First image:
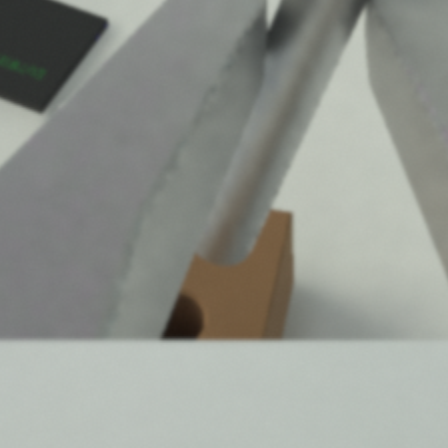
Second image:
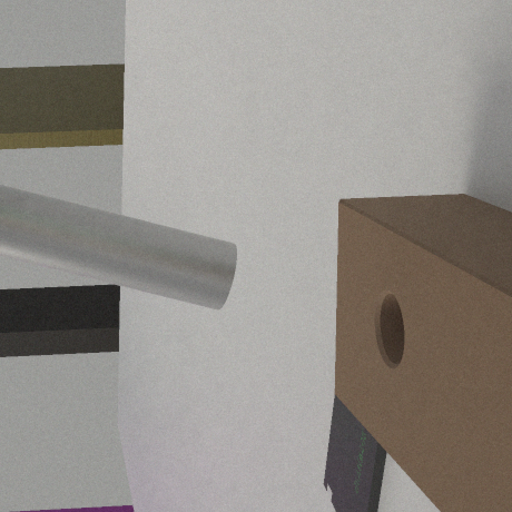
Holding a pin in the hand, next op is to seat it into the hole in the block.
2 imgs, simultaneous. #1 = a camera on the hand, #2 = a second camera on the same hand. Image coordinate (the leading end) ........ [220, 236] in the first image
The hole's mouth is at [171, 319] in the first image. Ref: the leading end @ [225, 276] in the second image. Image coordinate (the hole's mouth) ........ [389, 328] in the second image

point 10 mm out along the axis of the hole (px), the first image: [167, 281]
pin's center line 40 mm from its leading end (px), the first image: [302, 48]
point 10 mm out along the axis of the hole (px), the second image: [316, 332]
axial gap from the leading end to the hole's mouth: 22.3 mm
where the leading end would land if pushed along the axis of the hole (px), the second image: [389, 269]
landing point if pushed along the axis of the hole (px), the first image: [227, 324]
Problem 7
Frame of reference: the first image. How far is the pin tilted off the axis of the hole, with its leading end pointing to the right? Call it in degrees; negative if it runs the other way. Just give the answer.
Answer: -16.3
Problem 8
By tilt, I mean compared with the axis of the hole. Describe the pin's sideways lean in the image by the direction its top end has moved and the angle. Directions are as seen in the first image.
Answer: Right, 16.3°
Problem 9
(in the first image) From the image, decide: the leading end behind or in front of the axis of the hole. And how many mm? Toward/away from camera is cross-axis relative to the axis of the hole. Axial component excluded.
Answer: in front, 1.9 mm
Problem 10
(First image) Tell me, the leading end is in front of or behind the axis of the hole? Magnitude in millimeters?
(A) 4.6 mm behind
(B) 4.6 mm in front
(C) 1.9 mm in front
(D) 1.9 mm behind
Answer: C
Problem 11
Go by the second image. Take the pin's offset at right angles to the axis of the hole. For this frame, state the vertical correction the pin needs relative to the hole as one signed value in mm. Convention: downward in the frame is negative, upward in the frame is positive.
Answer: -8.0 mm
